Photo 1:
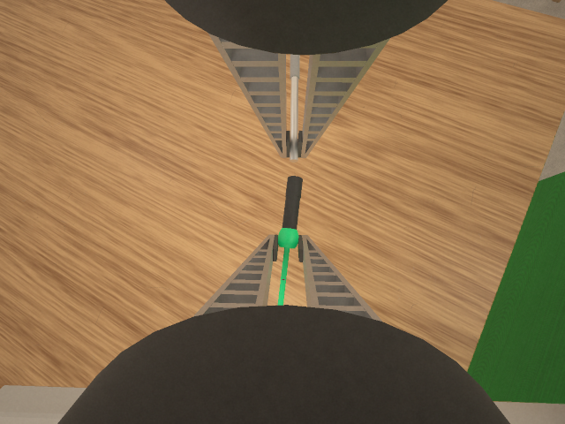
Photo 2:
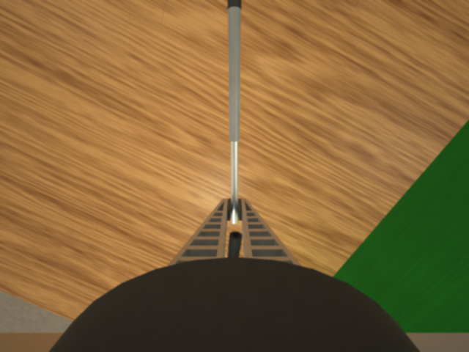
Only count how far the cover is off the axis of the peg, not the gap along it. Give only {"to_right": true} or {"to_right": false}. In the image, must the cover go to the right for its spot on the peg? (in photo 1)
{"to_right": false}
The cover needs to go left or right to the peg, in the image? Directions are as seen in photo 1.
Left
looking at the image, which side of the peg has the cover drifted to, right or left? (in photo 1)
right
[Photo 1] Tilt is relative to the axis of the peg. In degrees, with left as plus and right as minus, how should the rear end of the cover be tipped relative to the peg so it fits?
-6°
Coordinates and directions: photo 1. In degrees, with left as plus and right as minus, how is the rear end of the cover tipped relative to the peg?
+6°
